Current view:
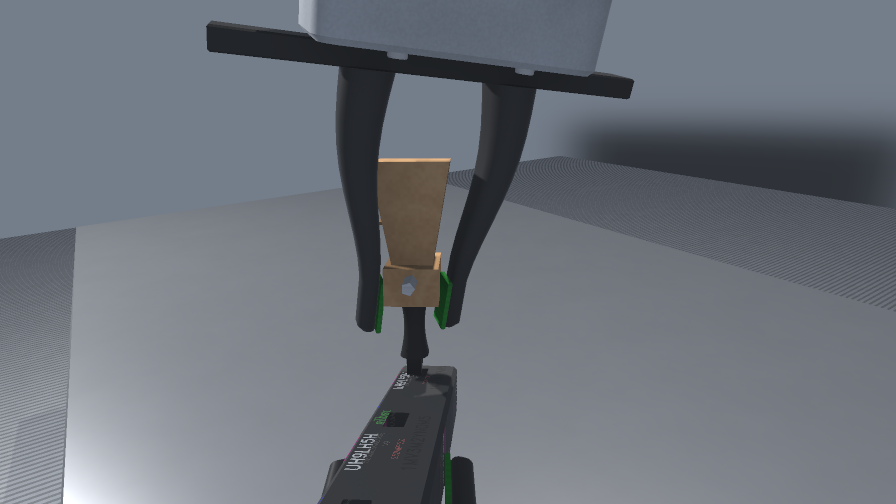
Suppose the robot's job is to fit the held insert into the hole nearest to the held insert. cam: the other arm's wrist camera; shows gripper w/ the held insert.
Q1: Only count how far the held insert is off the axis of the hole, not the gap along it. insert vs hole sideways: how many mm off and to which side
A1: 1.4 mm, left

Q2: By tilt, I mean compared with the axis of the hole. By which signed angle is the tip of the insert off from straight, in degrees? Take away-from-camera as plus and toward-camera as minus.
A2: +10°

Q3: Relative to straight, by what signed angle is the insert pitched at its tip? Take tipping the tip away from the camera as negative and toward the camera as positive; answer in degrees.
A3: -10°

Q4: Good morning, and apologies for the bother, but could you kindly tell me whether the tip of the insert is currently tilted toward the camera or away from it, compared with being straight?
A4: Away

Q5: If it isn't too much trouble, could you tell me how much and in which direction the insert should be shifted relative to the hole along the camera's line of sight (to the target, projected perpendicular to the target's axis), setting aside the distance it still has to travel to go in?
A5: 4.6 mm away from the camera

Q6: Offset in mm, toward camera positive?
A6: 4.6 mm

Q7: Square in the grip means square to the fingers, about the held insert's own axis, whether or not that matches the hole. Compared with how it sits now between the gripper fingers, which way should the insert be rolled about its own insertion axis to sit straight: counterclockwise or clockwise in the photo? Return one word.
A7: counterclockwise

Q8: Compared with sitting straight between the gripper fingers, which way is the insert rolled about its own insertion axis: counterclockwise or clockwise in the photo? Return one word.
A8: clockwise

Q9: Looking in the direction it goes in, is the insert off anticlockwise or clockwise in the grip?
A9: clockwise
